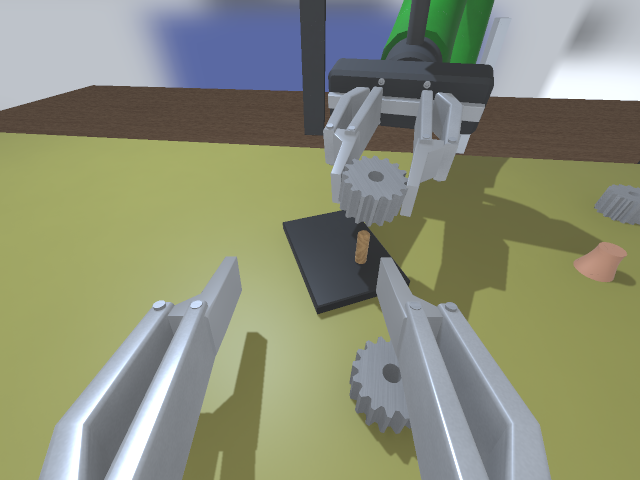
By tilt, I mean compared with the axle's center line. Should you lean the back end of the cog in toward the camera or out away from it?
away
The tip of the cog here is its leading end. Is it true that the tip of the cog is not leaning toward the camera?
Yes
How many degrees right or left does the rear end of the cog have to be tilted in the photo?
6° left.
